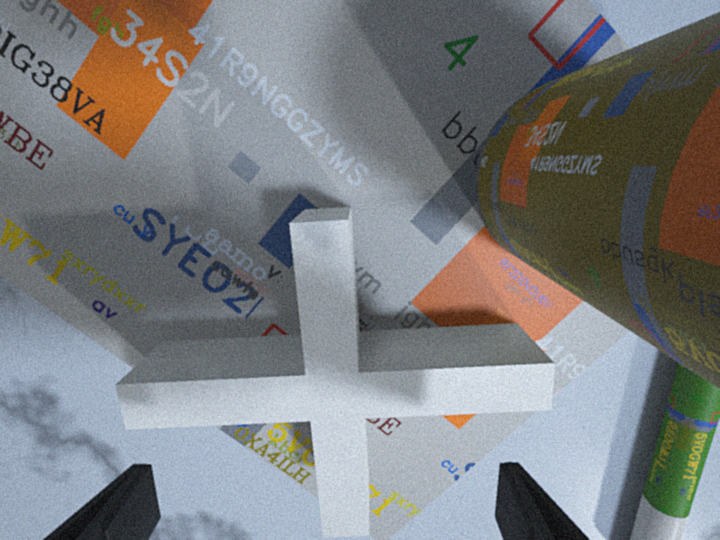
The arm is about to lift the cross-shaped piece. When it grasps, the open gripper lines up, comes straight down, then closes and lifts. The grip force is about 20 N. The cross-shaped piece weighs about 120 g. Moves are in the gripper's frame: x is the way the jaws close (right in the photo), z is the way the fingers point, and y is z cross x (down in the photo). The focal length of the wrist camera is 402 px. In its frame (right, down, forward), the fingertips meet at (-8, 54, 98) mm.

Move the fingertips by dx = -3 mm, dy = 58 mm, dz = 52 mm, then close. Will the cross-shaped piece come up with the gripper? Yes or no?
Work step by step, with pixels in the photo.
Open fingertips: (234, 505) and (438, 504)
Their height above the table: 16 mm
Way in: clear.
The fingers overlap it by 16 mm from their tips.
Width at the pads: 16 mm
Once gripped, the pads press on it head-on.
Weight: about 120 g
Center of mass: (337, 372), 57 mm horizontally from the middle of where it's gripped
The pads can hold that.
Answer: Yes

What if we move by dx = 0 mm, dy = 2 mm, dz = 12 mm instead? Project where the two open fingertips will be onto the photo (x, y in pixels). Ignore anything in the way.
(180, 460) and (481, 459)

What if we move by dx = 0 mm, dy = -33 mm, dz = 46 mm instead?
(211, 299) and (459, 297)

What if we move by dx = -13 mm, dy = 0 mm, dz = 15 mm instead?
(138, 449) and (434, 447)

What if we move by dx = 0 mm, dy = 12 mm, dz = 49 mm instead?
(227, 411) and (451, 410)

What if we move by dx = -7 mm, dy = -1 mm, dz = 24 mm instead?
(174, 424) and (448, 423)

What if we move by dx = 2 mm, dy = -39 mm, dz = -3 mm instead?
(129, 352) and (524, 349)

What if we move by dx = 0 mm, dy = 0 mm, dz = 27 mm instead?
(200, 421) and (468, 419)
